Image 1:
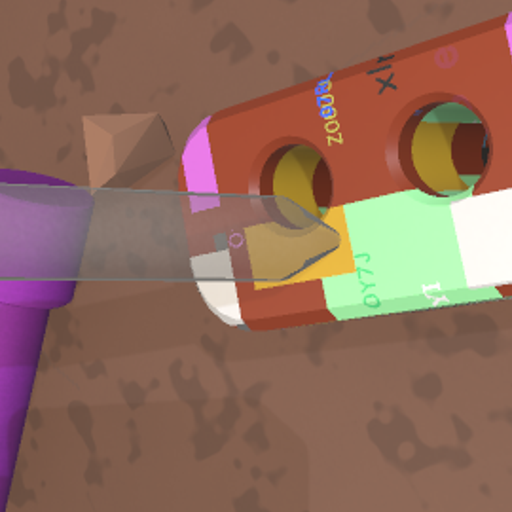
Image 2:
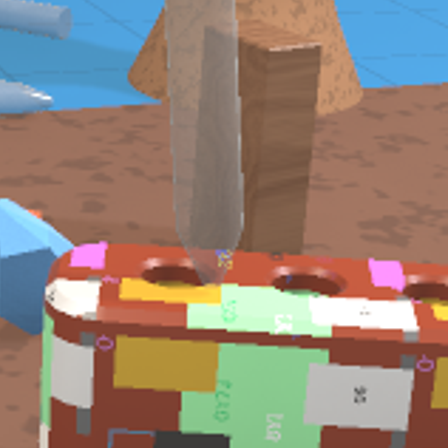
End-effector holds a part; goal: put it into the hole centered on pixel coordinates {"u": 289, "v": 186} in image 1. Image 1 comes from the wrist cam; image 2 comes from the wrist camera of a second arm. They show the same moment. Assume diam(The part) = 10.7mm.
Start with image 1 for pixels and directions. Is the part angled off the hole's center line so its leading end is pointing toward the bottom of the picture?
yes
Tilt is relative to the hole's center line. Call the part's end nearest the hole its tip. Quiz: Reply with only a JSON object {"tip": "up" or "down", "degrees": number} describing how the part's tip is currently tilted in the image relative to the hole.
{"tip": "down", "degrees": 3}
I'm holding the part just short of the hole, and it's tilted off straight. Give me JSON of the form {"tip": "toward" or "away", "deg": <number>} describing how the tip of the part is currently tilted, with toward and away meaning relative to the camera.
{"tip": "toward", "deg": 7}
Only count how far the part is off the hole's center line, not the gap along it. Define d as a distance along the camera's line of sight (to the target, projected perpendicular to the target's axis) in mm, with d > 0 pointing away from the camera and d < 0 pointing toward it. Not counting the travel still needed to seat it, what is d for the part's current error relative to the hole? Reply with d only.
-7.1
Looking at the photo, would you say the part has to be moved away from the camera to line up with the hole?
Yes
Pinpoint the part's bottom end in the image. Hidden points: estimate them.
(332, 239)
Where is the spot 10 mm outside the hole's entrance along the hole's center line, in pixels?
(240, 187)
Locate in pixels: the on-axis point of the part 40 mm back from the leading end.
(77, 233)
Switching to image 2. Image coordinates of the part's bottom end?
(212, 285)
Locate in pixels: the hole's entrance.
(175, 272)
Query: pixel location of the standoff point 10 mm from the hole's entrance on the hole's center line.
(179, 215)
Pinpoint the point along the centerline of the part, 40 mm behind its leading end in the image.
(201, 35)
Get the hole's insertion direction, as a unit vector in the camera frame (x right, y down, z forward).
[-0.06, 0.92, 0.38]
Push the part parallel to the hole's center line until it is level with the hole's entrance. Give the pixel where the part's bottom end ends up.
(211, 293)
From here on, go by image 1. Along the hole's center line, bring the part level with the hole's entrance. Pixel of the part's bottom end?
(339, 239)
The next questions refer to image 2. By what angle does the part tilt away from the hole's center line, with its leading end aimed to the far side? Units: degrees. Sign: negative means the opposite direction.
-4
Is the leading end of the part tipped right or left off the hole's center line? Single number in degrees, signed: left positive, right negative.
-7
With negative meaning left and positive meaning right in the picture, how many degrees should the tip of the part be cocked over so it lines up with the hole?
-7°
